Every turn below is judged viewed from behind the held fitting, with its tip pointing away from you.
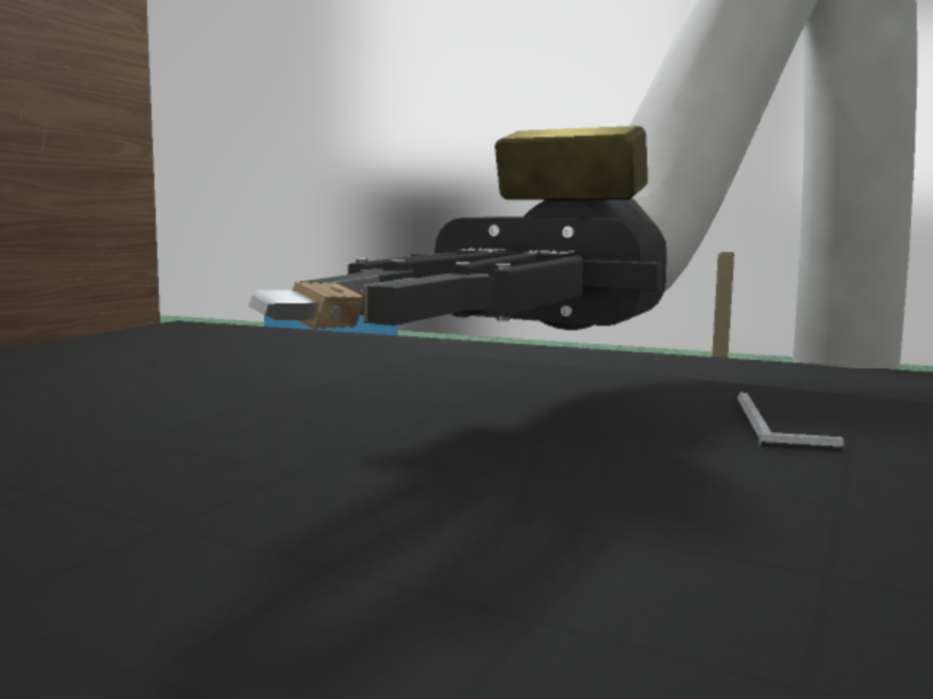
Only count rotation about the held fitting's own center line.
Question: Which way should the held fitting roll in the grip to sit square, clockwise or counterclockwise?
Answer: Clockwise
